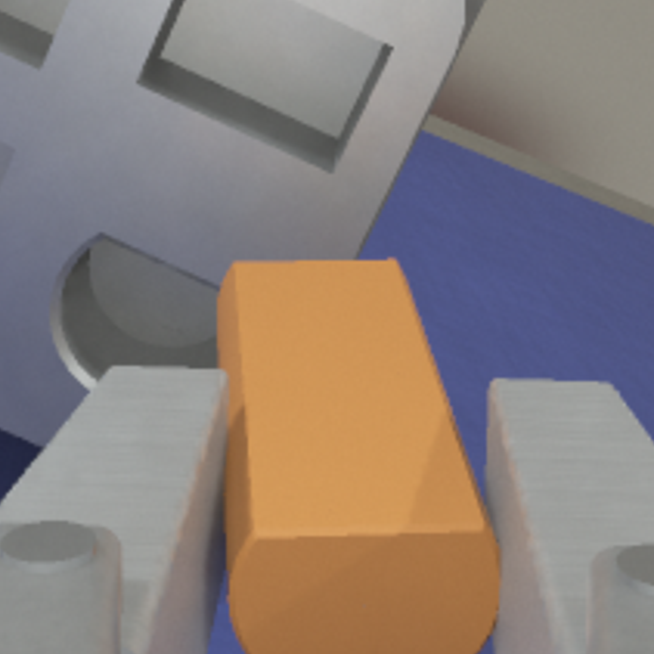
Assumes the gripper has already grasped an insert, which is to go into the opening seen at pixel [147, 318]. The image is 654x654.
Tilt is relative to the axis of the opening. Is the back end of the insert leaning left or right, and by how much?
Right, 8.9°

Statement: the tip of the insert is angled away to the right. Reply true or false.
false

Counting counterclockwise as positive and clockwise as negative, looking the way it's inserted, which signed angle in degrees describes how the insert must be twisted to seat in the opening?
-23.9°

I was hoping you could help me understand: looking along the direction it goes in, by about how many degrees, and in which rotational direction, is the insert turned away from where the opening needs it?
23.9° counterclockwise

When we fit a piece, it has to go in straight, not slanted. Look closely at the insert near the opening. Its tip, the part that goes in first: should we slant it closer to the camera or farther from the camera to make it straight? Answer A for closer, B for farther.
B

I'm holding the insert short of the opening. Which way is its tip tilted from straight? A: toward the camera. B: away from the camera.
A

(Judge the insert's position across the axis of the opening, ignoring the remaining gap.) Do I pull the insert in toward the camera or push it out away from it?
Push it out away from the camera, 12.0 mm.

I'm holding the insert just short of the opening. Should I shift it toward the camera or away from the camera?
I should shift it away from the camera.

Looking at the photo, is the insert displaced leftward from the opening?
No

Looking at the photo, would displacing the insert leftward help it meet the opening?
Yes

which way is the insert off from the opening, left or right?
right
